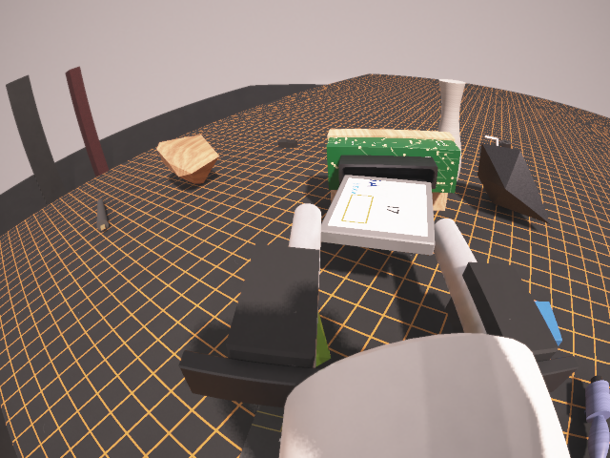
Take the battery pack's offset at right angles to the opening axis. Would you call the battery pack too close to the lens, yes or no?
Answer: No

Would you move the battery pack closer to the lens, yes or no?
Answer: Yes

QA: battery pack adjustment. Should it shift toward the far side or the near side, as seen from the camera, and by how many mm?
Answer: Near side, 2.6 mm

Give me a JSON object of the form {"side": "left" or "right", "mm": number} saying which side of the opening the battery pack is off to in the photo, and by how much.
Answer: {"side": "left", "mm": 1.4}

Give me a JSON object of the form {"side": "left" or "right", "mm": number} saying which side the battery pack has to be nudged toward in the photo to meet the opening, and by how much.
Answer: {"side": "right", "mm": 1.4}

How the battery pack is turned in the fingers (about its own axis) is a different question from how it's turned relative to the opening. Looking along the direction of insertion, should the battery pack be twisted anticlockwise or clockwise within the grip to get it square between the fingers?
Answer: clockwise

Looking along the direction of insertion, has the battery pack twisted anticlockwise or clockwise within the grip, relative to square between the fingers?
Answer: anticlockwise

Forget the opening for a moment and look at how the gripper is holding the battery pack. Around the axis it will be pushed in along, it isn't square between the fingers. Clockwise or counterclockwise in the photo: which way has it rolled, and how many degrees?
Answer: counterclockwise, 9.3 degrees

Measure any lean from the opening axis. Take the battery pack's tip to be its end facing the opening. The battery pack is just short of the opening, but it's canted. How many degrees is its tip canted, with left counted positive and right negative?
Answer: -8.2°

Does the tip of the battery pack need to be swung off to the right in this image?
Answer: No.
